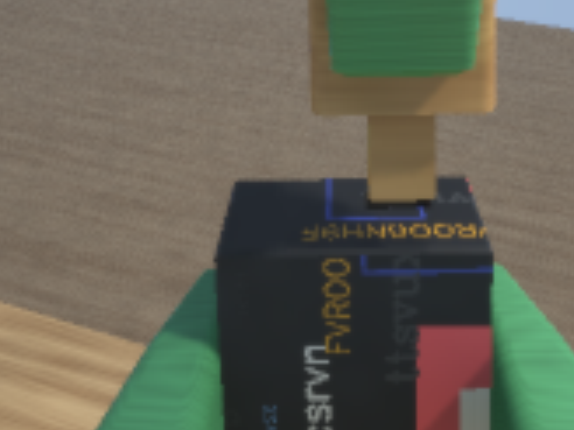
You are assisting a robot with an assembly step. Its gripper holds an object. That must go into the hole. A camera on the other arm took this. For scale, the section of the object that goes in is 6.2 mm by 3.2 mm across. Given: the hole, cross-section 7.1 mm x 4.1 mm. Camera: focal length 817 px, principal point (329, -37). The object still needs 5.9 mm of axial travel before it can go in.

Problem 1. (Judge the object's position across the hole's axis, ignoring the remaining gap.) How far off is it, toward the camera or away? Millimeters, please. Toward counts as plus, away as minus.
+10.1 mm

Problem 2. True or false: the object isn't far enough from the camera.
True

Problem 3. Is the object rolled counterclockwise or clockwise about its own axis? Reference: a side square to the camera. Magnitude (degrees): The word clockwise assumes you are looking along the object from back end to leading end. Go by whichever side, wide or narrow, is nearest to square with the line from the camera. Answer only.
4 degrees counterclockwise

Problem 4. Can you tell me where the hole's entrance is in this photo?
(397, 199)

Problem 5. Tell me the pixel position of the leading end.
(400, 192)

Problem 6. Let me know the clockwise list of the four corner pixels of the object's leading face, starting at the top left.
(368, 185), (431, 184), (434, 200), (369, 201)

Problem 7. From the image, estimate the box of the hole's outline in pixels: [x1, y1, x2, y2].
[364, 189, 431, 208]

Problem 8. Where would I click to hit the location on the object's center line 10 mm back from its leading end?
(400, 94)

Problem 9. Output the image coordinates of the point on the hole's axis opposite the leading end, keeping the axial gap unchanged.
(397, 149)

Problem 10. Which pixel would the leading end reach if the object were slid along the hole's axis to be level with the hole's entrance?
(401, 248)
